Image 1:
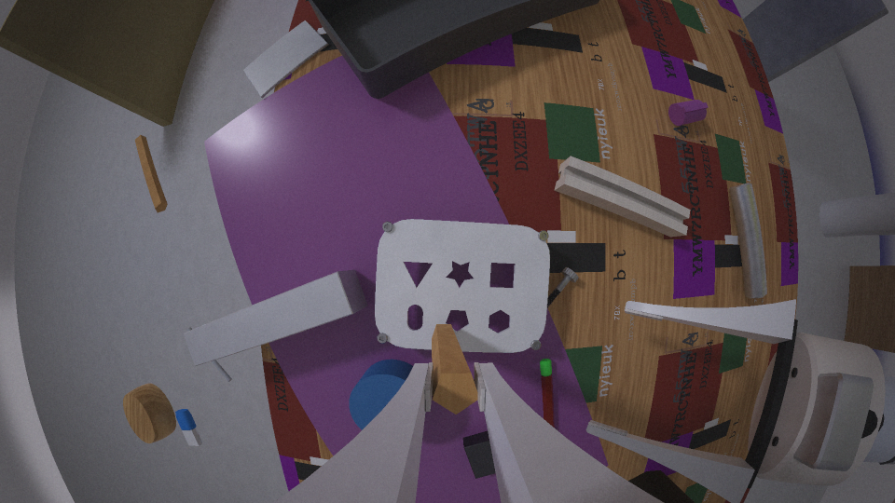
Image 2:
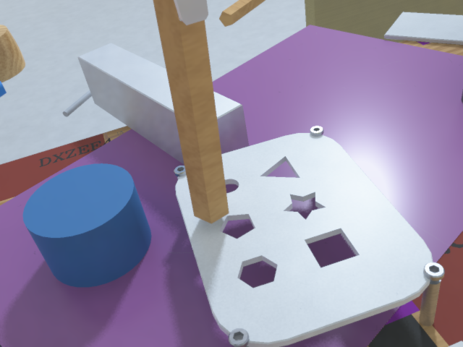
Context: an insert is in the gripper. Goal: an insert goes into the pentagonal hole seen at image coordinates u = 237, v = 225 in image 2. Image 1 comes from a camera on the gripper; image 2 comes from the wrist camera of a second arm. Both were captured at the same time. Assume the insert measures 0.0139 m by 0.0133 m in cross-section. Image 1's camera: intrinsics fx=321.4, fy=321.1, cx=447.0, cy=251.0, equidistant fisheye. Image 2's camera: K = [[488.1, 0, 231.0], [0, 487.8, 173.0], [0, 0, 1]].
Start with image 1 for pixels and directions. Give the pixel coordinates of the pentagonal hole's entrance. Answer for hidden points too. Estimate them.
[457, 320]
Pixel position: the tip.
[443, 334]
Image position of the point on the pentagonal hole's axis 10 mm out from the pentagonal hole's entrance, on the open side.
[458, 323]
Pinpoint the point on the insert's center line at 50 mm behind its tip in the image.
[447, 354]
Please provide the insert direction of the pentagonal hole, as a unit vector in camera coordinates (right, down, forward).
[0.00, 0.03, 1.00]
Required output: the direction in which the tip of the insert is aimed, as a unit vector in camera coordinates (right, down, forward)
[-0.05, 0.08, 1.00]
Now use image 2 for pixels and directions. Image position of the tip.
[211, 210]
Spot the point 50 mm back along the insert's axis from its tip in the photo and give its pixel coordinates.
[194, 103]
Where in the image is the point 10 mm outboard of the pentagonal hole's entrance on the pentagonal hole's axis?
[233, 206]
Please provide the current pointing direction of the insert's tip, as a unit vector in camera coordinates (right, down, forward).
[0.09, 0.77, 0.63]
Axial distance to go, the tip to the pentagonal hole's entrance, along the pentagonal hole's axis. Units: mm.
4 mm
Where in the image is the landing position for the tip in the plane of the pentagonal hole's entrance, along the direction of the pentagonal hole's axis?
[213, 218]
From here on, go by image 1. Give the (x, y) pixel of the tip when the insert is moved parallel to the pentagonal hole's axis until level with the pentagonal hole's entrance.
[443, 332]
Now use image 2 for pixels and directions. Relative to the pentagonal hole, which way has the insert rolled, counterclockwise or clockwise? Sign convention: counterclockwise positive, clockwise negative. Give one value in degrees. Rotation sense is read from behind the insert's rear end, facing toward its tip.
3
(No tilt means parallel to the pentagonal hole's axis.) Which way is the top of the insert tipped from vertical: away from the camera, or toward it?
toward
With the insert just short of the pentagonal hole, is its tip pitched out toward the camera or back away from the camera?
Back away from the camera
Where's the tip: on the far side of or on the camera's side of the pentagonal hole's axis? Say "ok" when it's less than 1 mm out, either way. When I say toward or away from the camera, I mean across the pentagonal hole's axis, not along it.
far side
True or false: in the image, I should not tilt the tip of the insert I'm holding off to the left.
True
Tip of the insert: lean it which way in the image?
Right
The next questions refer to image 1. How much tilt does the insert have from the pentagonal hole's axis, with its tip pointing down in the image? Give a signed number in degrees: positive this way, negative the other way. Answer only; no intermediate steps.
3
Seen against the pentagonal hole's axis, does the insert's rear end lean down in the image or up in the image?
up
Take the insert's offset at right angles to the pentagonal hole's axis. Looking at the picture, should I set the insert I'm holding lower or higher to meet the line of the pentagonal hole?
higher
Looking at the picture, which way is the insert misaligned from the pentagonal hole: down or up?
Down
